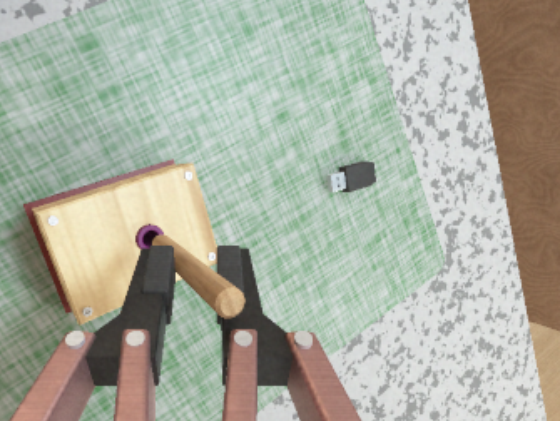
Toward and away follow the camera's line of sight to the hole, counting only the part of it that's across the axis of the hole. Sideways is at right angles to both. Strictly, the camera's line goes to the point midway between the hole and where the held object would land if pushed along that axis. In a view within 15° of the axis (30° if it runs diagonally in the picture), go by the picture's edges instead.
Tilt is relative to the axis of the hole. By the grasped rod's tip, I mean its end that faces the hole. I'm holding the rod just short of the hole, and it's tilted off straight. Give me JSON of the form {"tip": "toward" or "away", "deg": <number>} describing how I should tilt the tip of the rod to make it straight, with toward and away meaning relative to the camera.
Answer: {"tip": "toward", "deg": 4}
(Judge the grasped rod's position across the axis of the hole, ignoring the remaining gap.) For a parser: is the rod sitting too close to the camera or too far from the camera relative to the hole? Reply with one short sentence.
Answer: It is too close to the camera.
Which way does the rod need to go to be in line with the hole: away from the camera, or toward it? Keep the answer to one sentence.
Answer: It needs to go away from the camera.
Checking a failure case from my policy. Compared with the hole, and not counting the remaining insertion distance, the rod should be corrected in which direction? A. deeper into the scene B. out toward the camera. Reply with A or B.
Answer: A
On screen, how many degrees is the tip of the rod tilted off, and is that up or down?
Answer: 6°, up
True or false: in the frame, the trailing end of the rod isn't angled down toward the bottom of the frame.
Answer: False
